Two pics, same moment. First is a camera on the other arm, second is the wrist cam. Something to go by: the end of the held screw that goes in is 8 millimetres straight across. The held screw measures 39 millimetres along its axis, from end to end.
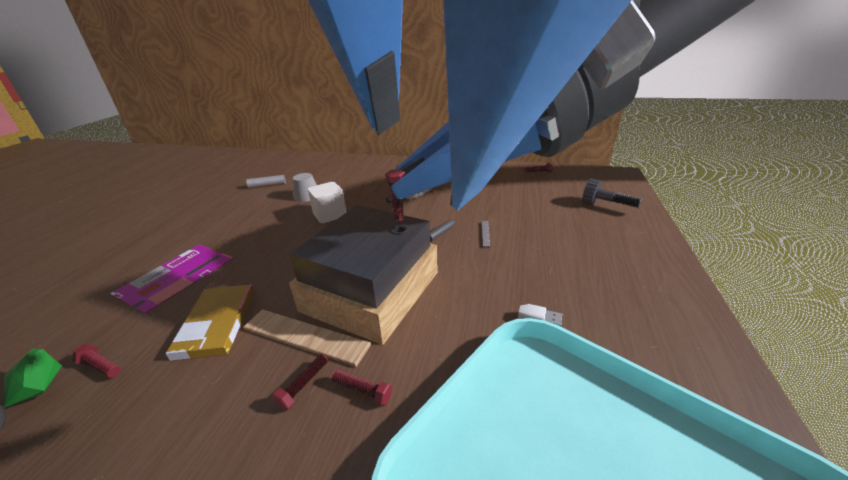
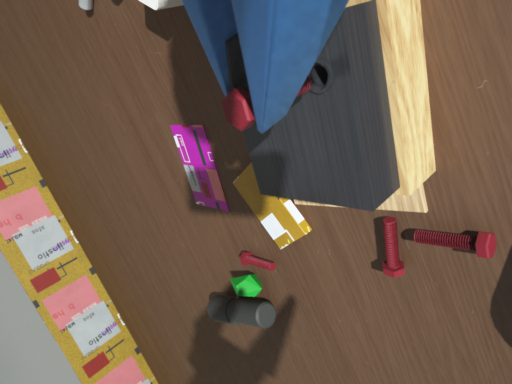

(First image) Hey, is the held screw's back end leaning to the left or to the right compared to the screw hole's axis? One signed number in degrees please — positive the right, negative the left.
0
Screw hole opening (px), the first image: (399, 228)
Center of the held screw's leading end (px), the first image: (398, 218)
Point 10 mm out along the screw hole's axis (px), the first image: (398, 217)
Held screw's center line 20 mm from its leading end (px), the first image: (396, 195)
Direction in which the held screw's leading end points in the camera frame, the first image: [0.04, 0.84, 0.54]
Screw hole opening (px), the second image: (317, 76)
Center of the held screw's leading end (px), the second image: (304, 82)
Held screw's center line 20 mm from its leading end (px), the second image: (270, 96)
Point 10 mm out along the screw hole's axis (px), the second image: (302, 83)
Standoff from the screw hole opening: 9 mm
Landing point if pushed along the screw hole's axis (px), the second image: (317, 76)
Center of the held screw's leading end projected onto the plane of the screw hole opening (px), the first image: (399, 228)
